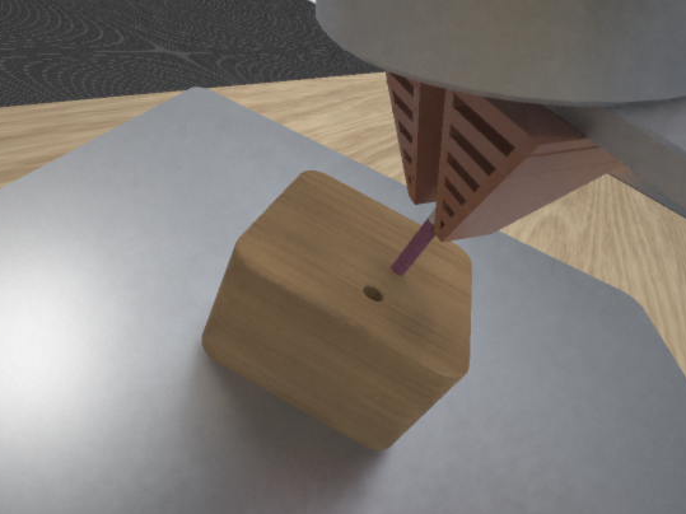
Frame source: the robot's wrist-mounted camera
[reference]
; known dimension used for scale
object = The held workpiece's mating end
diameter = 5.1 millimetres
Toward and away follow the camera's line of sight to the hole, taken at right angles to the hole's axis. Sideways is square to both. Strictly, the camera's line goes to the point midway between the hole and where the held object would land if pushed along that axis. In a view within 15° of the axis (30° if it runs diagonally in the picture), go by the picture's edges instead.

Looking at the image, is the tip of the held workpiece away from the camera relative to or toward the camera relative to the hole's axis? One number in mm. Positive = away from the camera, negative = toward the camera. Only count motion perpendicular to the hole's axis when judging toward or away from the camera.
16

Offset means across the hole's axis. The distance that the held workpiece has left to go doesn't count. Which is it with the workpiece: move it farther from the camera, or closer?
Move it closer to the camera, 16 mm.

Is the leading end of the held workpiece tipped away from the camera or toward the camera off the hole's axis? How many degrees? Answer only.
Toward, 2°

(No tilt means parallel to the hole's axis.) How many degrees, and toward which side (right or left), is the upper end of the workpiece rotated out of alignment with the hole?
3° to the right

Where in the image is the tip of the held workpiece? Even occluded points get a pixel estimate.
x=397, y=270

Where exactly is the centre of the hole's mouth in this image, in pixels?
x=373, y=292

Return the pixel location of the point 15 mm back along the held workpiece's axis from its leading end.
x=424, y=235

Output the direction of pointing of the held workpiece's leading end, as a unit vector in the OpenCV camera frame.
[-0.41, 0.69, 0.59]

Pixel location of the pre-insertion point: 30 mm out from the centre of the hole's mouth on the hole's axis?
x=427, y=213

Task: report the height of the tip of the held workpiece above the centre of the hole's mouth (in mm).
2 mm

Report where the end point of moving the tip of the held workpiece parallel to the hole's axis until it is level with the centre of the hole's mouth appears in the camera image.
x=394, y=274

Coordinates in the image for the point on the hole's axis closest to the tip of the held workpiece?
x=376, y=288
